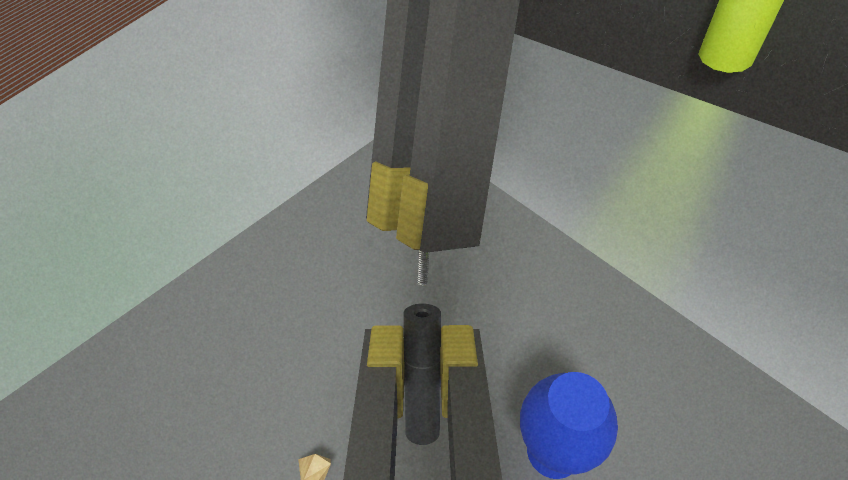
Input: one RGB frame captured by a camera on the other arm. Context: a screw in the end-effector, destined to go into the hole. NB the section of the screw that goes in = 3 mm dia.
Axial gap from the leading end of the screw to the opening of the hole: 9.6 mm
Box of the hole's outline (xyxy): [415, 309, 428, 316]
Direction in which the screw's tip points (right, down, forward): [-0.04, 0.89, 0.45]
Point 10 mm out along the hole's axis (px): [422, 282]
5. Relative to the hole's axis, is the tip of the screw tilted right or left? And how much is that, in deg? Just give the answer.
3° left
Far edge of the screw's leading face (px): [422, 280]
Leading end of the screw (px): [422, 283]
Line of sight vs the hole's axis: 59°
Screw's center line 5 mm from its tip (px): [423, 267]
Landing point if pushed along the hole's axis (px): [422, 312]
